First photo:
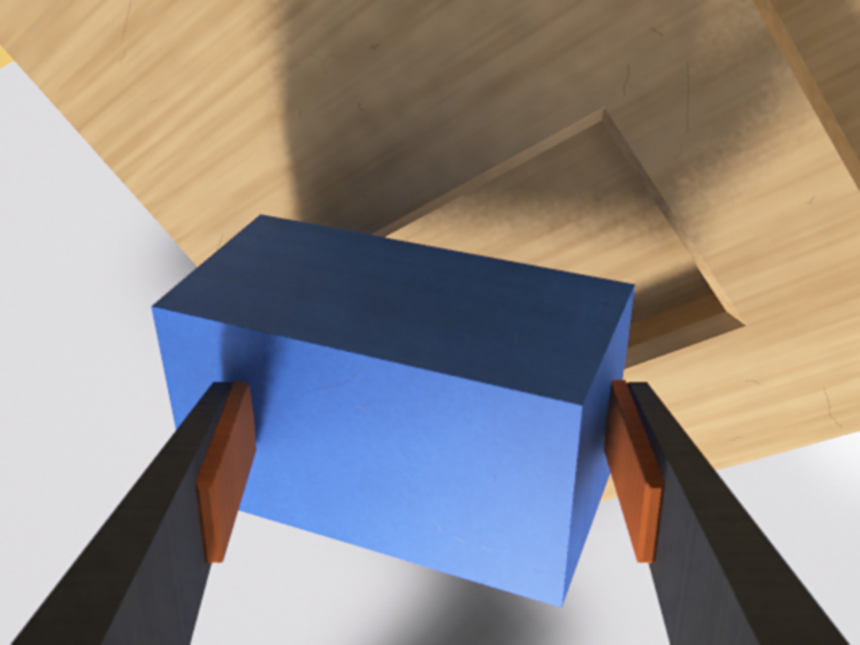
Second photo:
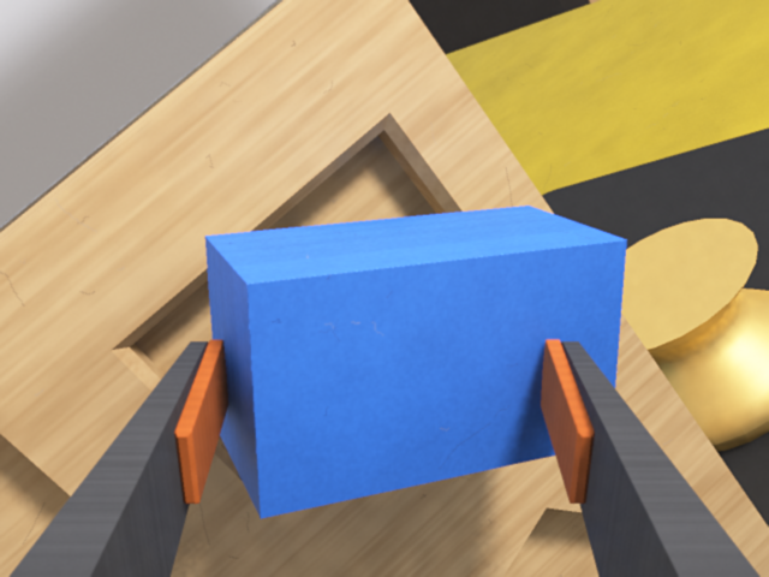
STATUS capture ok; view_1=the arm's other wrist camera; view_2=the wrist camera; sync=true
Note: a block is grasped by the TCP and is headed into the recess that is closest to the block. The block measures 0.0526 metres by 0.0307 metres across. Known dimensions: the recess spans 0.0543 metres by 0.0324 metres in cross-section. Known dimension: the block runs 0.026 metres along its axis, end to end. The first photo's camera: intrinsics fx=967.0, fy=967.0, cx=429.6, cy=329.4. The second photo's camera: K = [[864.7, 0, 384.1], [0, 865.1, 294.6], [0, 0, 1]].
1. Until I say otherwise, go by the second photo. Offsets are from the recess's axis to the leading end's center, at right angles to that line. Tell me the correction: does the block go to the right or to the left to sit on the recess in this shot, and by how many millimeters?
To the left, 6.4 millimeters
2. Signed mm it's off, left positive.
-6.4 mm
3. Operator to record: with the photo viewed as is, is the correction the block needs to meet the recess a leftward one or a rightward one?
Leftward
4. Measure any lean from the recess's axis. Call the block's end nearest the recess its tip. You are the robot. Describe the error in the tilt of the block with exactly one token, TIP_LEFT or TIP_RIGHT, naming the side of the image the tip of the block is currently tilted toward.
TIP_LEFT
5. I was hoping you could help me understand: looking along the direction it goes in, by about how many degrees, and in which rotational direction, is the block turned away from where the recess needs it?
36° clockwise
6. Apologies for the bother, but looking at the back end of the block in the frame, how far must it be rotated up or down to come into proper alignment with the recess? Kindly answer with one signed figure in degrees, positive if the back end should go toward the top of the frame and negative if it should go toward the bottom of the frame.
+4°
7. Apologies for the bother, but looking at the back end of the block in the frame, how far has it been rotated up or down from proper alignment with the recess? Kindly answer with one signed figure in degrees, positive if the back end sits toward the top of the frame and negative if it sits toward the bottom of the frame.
-4°
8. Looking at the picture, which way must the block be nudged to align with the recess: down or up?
Down
